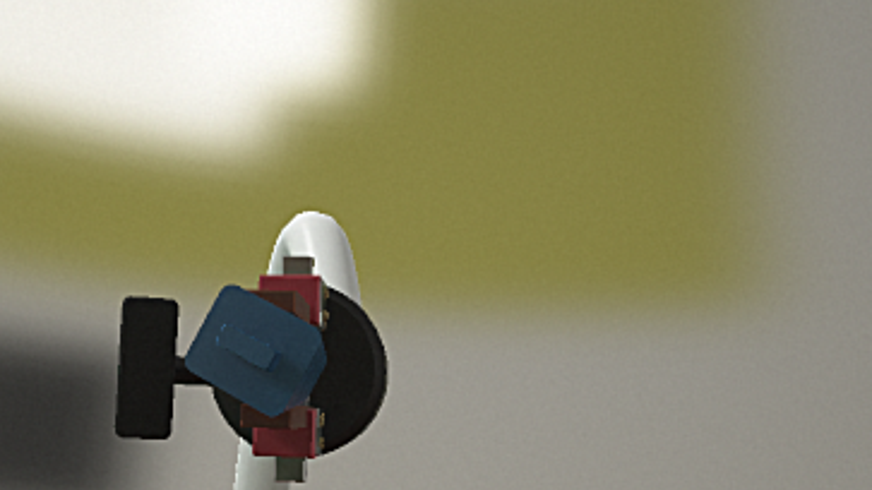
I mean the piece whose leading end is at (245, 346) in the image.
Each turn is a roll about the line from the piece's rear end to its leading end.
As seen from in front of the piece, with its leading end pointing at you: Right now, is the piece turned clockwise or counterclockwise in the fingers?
clockwise

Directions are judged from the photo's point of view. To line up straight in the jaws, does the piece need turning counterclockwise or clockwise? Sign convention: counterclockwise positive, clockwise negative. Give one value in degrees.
27

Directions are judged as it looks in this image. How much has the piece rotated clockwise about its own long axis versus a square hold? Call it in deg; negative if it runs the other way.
27
